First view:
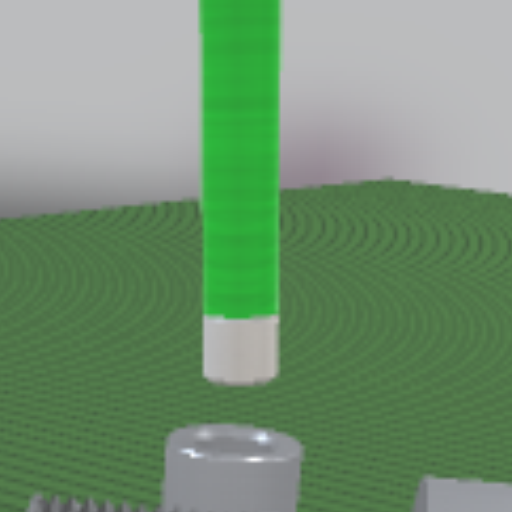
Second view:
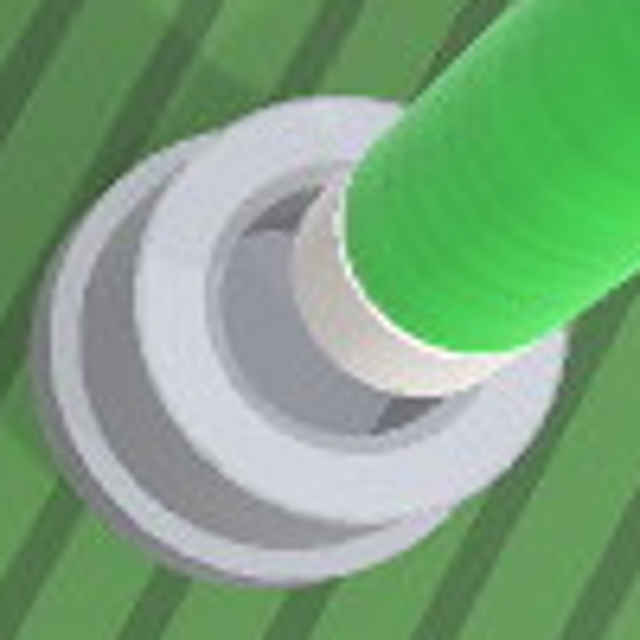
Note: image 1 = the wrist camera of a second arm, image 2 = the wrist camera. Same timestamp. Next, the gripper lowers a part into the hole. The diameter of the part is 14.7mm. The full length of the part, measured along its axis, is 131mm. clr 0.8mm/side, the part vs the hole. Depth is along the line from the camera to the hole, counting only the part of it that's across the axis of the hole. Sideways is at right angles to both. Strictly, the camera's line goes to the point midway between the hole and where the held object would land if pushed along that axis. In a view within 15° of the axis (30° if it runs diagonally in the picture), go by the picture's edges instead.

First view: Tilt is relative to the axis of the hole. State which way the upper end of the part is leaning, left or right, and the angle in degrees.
Left, 5 degrees
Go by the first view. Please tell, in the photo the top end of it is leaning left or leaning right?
left
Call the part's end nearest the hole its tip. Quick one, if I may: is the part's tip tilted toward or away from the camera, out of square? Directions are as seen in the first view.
Toward
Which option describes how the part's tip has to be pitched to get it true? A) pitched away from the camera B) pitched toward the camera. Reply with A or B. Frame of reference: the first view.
A
